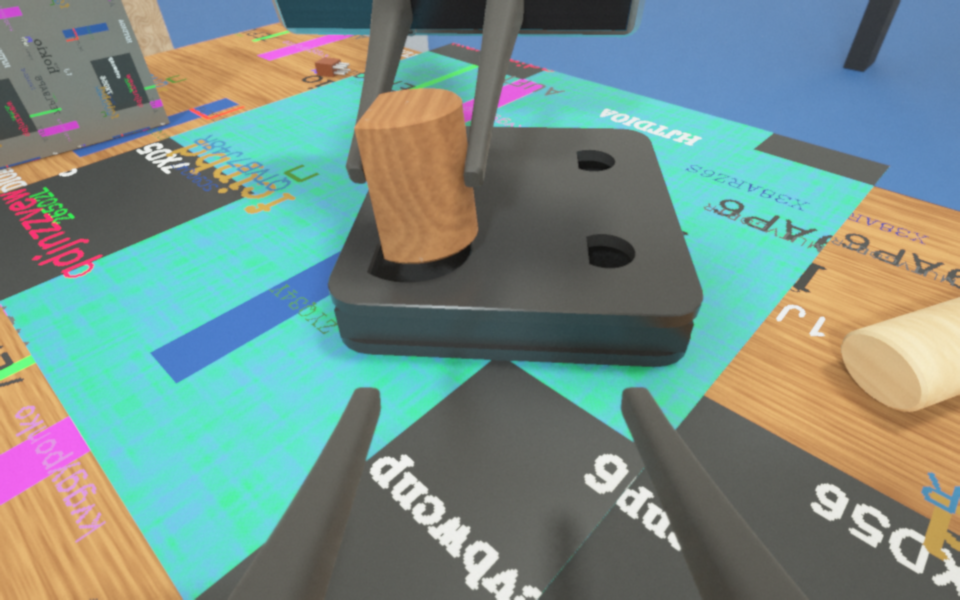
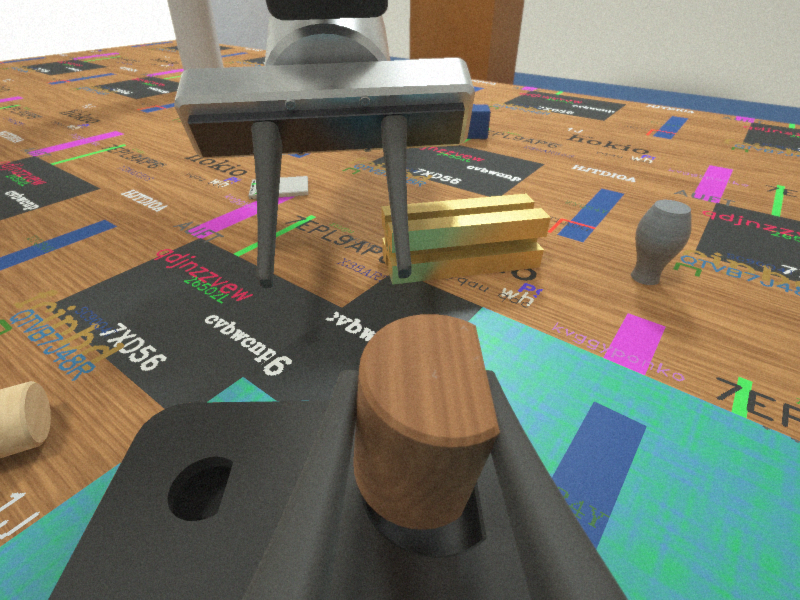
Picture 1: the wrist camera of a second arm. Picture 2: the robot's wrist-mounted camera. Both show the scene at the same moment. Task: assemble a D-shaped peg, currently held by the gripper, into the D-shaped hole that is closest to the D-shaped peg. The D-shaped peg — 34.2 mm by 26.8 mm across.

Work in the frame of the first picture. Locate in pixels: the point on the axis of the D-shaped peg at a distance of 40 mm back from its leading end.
(400, 109)

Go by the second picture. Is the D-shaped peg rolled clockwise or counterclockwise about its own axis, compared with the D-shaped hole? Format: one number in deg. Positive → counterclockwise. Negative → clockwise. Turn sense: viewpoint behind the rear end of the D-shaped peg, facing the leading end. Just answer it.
+1

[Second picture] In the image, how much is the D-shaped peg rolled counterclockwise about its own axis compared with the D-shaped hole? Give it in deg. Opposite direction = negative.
+1

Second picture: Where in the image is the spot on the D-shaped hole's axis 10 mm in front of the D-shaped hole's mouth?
(434, 460)

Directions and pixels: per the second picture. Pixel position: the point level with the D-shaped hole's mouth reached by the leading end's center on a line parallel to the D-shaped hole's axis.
(416, 474)

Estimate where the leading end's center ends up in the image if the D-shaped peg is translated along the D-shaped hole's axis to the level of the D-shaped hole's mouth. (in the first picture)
(425, 249)

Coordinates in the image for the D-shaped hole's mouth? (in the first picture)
(414, 244)

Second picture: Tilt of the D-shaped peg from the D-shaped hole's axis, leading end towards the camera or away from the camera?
away

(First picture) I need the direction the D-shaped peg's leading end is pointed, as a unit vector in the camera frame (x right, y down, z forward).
[0.11, 0.82, 0.56]

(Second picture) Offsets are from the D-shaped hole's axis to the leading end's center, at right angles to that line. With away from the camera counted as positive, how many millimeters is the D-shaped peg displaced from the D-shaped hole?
2 mm

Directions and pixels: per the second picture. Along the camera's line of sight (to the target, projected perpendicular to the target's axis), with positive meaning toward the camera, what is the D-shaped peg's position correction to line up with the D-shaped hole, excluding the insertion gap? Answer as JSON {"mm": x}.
{"mm": 2}

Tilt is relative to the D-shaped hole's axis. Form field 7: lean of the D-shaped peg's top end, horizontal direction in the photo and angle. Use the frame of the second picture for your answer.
Right, 6°

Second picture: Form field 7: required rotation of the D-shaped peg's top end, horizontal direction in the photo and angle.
Left, 6°

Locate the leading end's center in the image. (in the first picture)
(424, 237)

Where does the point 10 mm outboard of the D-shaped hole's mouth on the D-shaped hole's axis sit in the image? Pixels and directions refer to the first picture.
(411, 218)

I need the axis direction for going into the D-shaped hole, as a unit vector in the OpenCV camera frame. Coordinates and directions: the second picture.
[0.00, 0.80, 0.60]

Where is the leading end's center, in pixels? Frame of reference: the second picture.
(417, 464)

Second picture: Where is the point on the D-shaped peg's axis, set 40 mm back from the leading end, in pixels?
(441, 372)

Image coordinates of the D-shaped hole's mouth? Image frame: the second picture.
(432, 482)

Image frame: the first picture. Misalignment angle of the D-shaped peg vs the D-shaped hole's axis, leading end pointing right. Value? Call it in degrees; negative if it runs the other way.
+4

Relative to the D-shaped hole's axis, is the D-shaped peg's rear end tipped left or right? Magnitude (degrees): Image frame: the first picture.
left, 4 deg
